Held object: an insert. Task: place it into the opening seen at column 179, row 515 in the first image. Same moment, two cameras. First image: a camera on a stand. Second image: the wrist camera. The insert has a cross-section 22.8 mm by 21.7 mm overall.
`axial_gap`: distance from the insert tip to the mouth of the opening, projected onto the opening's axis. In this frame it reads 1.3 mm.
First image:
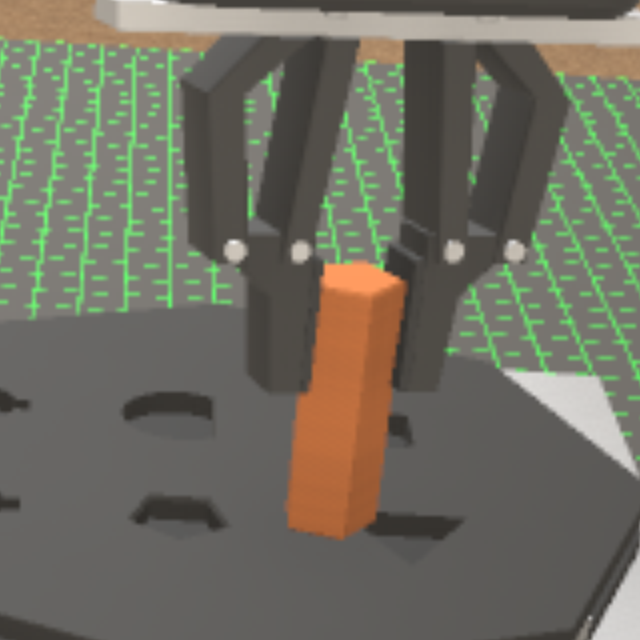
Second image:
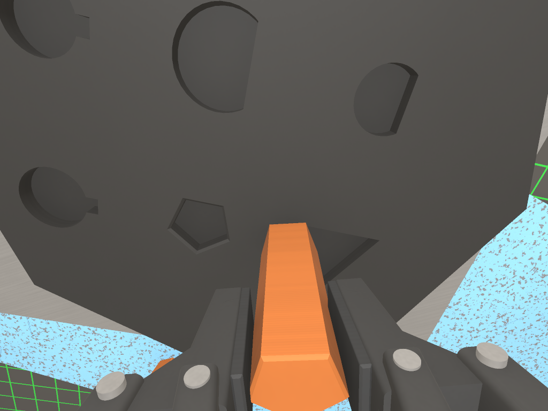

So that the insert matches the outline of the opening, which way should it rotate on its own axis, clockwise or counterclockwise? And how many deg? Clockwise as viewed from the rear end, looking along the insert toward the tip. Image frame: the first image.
16° clockwise
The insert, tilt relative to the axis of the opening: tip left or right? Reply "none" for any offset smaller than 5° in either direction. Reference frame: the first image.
none
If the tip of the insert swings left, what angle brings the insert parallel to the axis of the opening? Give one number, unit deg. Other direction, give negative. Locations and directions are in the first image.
1
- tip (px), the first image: [326, 519]
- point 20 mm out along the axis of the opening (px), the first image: [186, 440]
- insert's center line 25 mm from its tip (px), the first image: [337, 424]
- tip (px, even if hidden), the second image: [288, 244]
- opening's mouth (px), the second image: [200, 226]
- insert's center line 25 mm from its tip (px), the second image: [291, 283]
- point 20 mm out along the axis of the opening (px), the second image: [186, 254]
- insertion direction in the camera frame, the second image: [0.00, -0.41, 0.91]
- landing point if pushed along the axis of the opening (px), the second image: [288, 242]
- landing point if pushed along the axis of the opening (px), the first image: [325, 524]
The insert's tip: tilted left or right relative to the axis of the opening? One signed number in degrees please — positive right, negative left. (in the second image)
1
